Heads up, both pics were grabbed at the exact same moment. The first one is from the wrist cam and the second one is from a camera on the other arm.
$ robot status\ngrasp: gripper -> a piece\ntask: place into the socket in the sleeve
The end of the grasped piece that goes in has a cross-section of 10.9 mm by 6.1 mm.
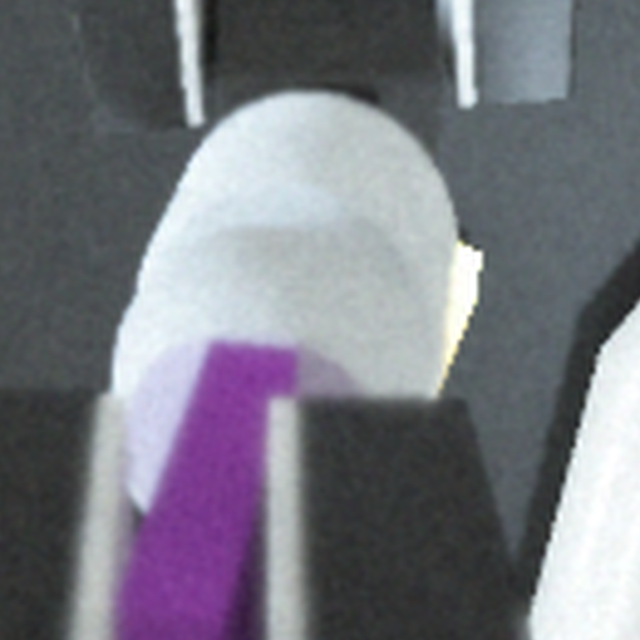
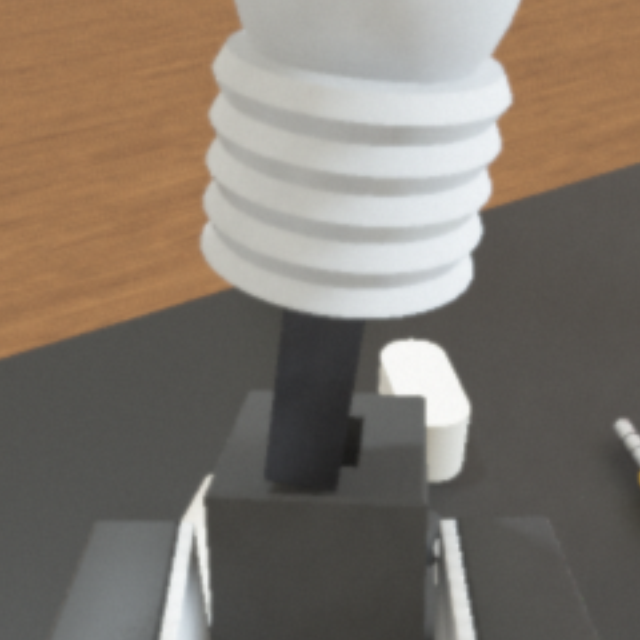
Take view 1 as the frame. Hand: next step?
Tilt the piece's back end 8° right and 9° to the far side, pivoting on its tip. Move the piece 1.6 mm left and 5.7 mm to the far side. Then guide it straight in.
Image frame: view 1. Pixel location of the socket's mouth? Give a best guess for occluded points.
[325, 199]
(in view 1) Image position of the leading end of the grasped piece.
[341, 148]
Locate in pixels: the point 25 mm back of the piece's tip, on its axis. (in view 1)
[302, 279]
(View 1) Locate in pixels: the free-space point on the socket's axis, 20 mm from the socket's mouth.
[334, 338]
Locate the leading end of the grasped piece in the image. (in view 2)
[307, 452]
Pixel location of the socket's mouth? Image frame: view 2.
[325, 438]
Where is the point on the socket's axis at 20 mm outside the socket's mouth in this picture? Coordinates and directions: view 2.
[323, 226]
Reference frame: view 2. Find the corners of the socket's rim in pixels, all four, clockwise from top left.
[297, 413], [364, 415], [357, 466], [283, 463]
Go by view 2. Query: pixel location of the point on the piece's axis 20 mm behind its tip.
[337, 239]
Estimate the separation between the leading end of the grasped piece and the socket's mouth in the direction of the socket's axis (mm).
1.3 mm
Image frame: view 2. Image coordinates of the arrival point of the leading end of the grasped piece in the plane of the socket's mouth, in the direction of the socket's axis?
[307, 465]
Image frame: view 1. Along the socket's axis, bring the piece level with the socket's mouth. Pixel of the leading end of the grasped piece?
[340, 140]
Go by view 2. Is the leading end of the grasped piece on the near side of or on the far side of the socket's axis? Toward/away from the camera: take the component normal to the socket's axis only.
Near side
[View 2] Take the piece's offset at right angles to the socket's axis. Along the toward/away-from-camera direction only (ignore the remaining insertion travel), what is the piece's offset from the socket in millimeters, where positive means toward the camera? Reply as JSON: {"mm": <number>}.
{"mm": 5.7}
